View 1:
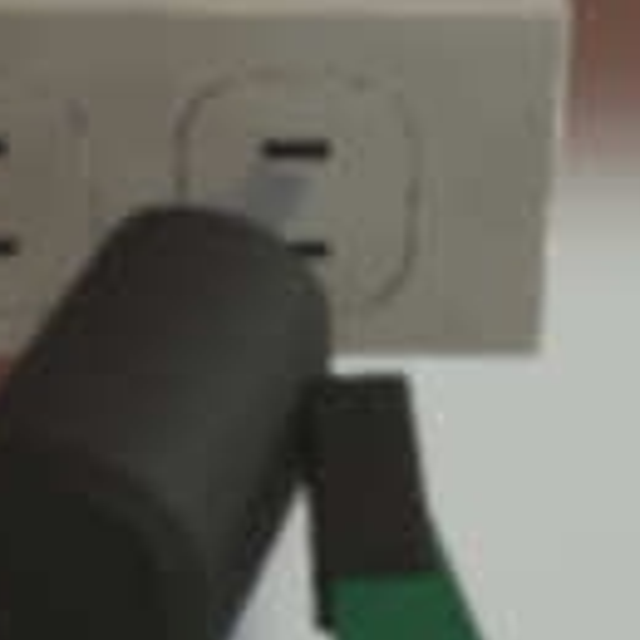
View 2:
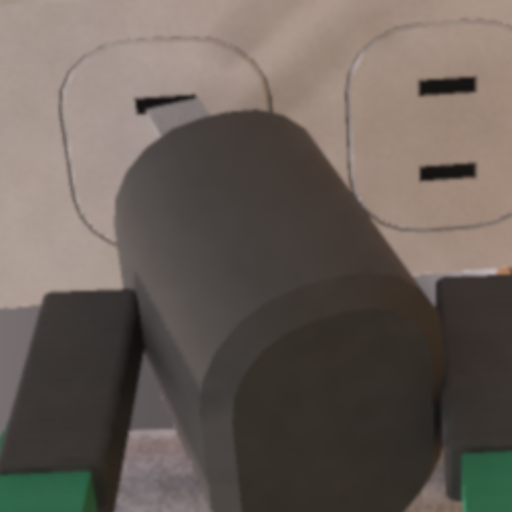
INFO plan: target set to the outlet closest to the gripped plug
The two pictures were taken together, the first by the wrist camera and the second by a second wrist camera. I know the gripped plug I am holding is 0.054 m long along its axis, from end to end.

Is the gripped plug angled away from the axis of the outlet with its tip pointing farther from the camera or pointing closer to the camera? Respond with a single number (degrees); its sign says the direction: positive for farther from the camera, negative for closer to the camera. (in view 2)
5
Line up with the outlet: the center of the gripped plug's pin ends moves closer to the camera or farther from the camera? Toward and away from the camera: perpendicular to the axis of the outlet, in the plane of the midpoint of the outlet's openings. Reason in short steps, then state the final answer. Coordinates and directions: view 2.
View 2: tip at x=178, y=153, outlet at x=171, y=148
View 1: tip at x=286, y=224, outlet at x=296, y=200
Let g be the gap along the axis, d the offset away from view 2's camera, and s the offset to the right in view 2
s ≈ 0.9 mm
In view 2 it looks 0.6 mm out along the axis: 0.56 g + 0.83 d = 0.6
In view 1 it looks 2.6 mm out along the axis: 0.56 g - 0.82 d - 0.08 s = 2.6
Solving: g = 2.9 mm, d = -1.3 mm
Final answer: farther
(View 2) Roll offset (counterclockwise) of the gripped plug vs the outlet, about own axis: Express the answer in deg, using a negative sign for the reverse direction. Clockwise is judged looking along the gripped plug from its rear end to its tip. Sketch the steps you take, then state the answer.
Across its tip, its midline runs from x=152, y=160 to x=203, y=147
Matched to the outlet, that would run from x=152, y=160 to x=203, y=147
So it's rolled about 0°
Final answer: 0
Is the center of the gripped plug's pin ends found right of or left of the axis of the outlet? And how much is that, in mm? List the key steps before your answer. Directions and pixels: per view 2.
Tip at x=178, y=153, outlet at x=171, y=148
Gap along the axis ≈ 2.9 mm
Pushed straight in, it lands at x=178, y=140
Its miss has a component of 7.2 px right
Scale that way ≈ 8.42 px/mm
Offset = 7.2 / 8.42 = 0.9 mm
Final answer: right, 0.9 mm
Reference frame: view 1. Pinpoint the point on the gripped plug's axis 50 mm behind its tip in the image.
x=79, y=574
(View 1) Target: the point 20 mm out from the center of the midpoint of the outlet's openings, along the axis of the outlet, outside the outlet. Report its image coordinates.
x=290, y=316
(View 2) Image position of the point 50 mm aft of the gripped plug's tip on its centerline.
x=323, y=411
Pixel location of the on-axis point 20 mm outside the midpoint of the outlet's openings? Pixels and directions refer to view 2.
x=163, y=249
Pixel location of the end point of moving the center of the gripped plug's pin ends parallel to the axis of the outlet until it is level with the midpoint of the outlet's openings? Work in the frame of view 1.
x=287, y=209
